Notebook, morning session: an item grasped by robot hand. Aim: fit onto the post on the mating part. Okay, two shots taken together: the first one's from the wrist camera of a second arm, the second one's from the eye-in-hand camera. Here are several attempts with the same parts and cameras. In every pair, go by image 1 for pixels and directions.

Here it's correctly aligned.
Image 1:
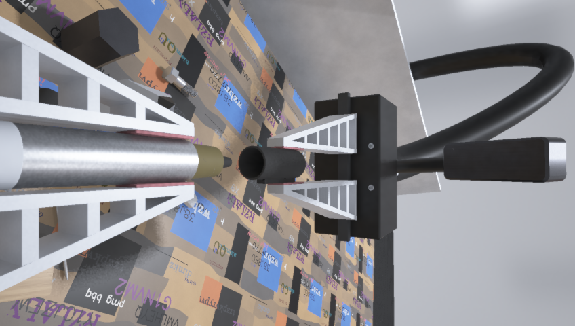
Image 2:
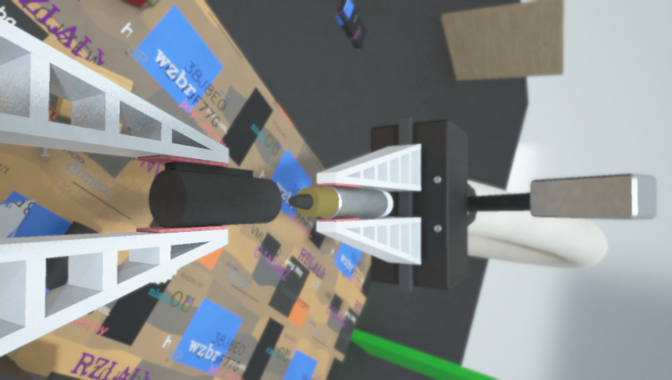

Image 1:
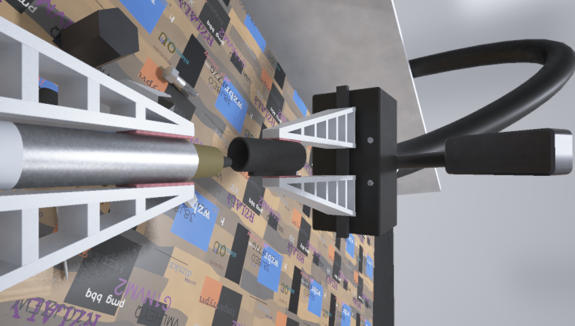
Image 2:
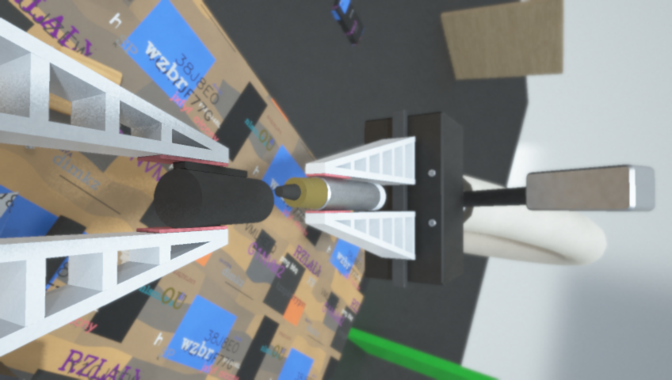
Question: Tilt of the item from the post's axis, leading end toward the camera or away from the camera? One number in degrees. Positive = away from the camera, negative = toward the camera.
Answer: 11.5

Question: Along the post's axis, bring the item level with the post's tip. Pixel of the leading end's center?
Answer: (223, 153)

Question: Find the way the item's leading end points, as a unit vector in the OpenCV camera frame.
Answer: [-0.67, 0.00, -0.74]

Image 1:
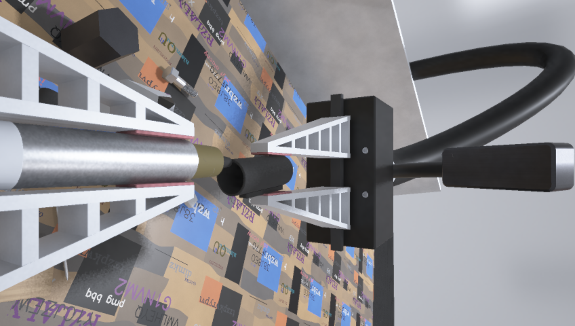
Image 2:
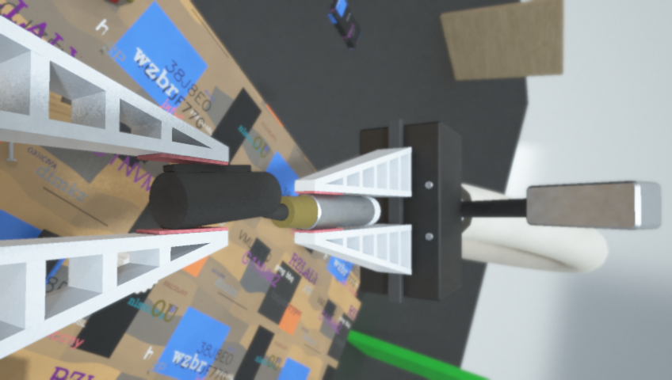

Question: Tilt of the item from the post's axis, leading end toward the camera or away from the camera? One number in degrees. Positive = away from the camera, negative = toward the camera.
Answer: 0.5

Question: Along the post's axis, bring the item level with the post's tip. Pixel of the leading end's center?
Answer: (229, 177)

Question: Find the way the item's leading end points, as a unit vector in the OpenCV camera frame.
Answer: [-0.52, 0.08, -0.85]

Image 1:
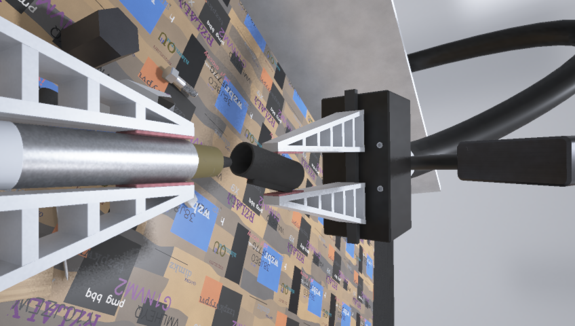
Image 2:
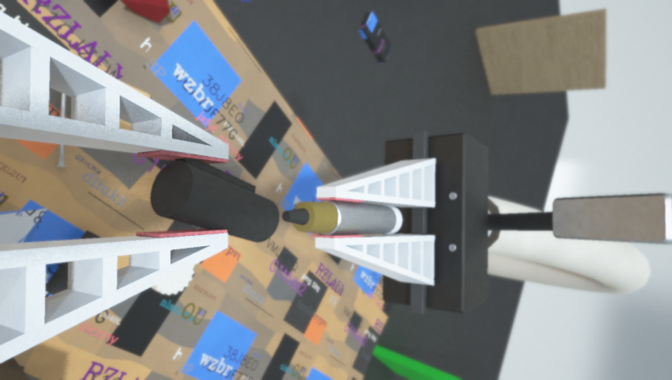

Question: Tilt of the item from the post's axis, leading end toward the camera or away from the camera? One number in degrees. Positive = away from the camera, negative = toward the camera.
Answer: 7.7

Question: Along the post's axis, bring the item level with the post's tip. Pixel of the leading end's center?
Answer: (225, 157)

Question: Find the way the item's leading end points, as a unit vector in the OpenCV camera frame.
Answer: [-0.60, -0.20, -0.77]
